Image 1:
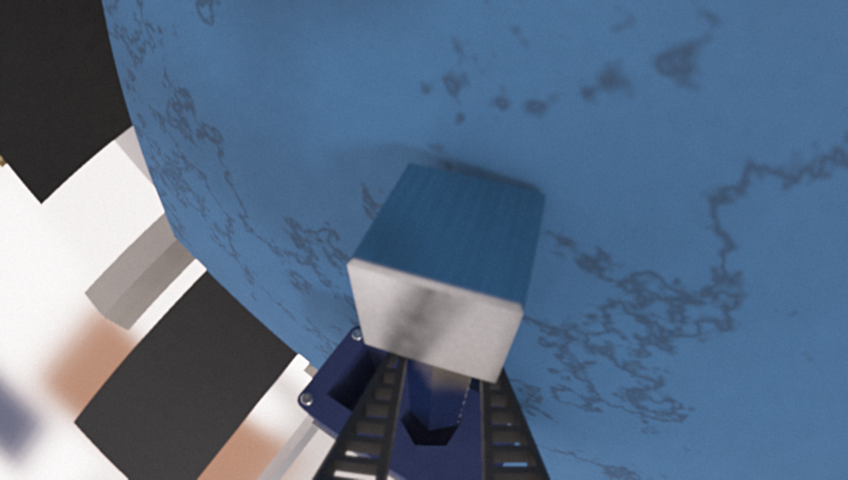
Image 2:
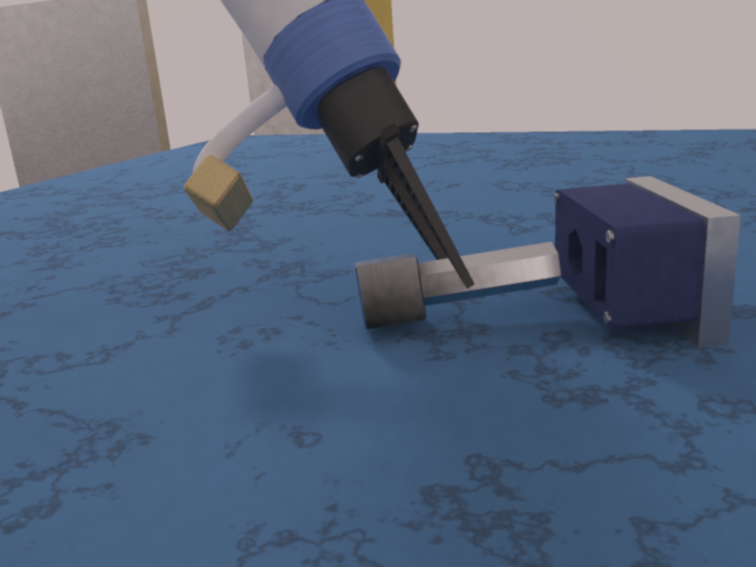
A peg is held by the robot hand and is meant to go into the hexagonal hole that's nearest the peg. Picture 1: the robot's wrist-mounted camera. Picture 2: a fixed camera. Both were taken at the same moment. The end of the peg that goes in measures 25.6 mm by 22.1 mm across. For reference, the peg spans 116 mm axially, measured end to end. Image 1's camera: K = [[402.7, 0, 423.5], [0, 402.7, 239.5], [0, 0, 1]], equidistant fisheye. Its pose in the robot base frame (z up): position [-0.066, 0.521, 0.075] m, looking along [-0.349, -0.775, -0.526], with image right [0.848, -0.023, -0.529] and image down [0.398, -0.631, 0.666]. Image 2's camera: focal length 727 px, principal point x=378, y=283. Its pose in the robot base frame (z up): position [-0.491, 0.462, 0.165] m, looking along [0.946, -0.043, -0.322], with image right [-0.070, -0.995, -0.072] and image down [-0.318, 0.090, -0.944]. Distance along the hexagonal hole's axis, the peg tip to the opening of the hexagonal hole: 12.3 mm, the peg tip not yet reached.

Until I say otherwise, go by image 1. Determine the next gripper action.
Swing the peg's tail end 4.0° toward the bottom of the picture, pivoting on its leading end. Roll it 13.1° clockwise, as seen from its tail end. Shift the peg 0.0030 m to the left and 0.0042 m toward the bottom of the picture. Then guide it straight in.
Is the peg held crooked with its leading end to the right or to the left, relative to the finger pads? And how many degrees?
1.3° left
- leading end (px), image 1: x=437, y=405
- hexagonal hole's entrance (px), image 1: x=431, y=420
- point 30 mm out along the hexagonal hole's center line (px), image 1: x=431, y=403
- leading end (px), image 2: x=554, y=263
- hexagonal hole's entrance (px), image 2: x=575, y=253
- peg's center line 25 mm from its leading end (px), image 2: x=512, y=270
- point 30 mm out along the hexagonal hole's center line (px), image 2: x=524, y=257
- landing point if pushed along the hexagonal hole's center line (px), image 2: x=574, y=261
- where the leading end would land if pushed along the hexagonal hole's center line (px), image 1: x=437, y=411
